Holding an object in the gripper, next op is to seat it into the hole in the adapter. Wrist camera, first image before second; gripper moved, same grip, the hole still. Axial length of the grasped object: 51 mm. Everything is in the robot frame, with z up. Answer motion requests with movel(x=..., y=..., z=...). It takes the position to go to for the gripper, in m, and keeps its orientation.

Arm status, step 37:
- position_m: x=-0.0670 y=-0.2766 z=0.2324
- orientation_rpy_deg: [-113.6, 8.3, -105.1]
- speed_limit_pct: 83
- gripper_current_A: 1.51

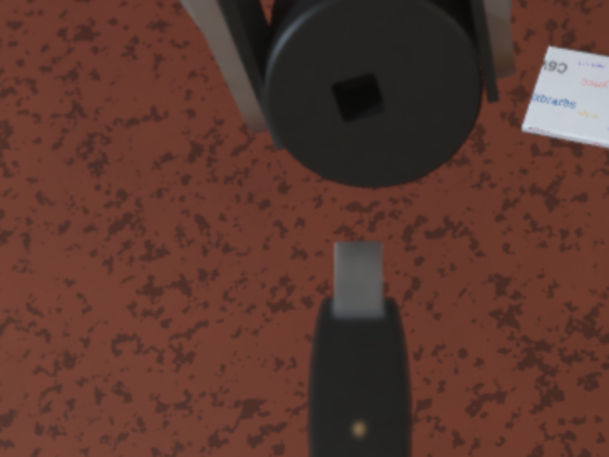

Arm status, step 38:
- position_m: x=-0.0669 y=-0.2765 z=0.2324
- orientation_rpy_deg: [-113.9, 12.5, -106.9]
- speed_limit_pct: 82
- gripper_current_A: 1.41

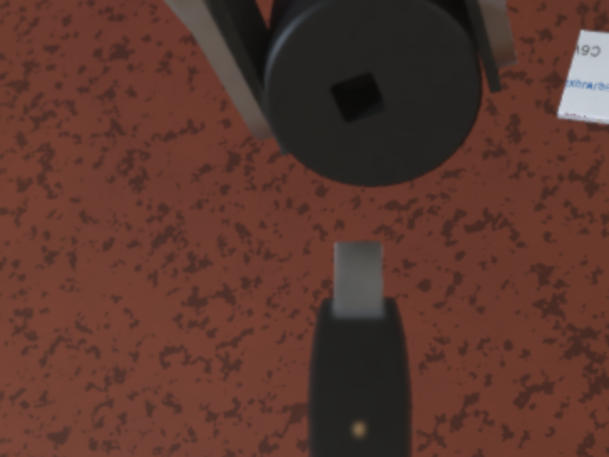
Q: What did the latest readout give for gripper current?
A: 1.41 A

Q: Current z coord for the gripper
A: 0.2324 m

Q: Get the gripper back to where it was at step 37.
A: movel(x=-0.0670, y=-0.2766, z=0.2324)
